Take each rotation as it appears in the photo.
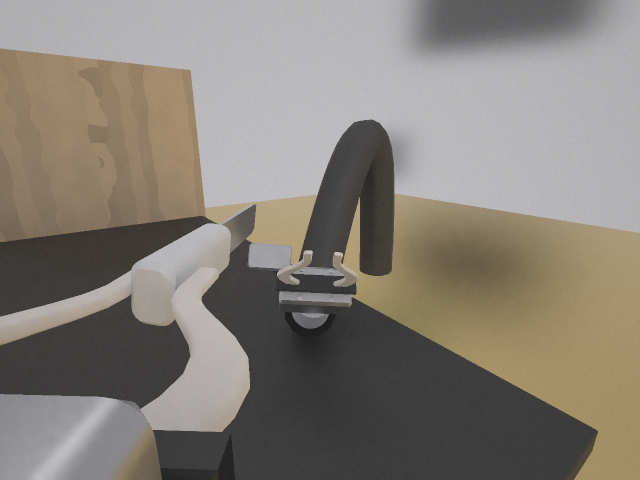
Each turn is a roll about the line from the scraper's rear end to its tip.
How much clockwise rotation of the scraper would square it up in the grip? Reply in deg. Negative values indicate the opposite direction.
-8.3
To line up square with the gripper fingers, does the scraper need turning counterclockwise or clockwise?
Counterclockwise
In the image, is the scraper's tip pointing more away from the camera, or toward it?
Away
